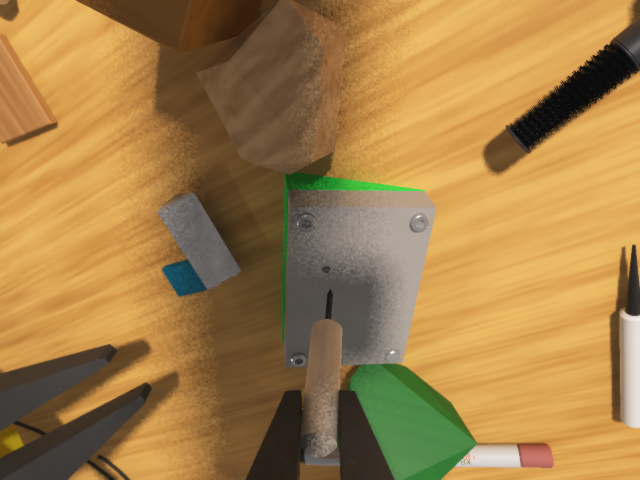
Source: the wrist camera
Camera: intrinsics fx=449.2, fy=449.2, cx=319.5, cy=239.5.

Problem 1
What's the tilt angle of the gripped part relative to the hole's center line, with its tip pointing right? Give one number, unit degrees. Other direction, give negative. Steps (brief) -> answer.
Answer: Tip at (330, 288)
50 mm back along its center line: (320, 413)
If it were straight, that would be at (355, 402)
The difference has a component of 37.3 px left
At about 3.71 px/mm, that's 37.3 / 3.71 = 10.1 mm
Its back end leans asin(10.1 / 50) = 12° that way, so its tip points right
Answer: 12

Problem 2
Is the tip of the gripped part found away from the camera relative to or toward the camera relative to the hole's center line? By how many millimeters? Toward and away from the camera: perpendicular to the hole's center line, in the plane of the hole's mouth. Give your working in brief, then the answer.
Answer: Tip at (330, 288), hole at (326, 269)
Gap along the axis ≈ 6.9 mm
Pushed straight in, it lands at (328, 277)
Its miss has a component of 8.2 px away from the camera
Scale that way ≈ 2.17 px/mm
Offset = 8.2 / 2.17 = 3.8 mm
Answer: 3.8 mm away

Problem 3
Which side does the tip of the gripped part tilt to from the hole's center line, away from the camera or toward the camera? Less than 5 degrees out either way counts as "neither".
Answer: neither
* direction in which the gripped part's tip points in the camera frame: [0.07, -0.59, 0.80]
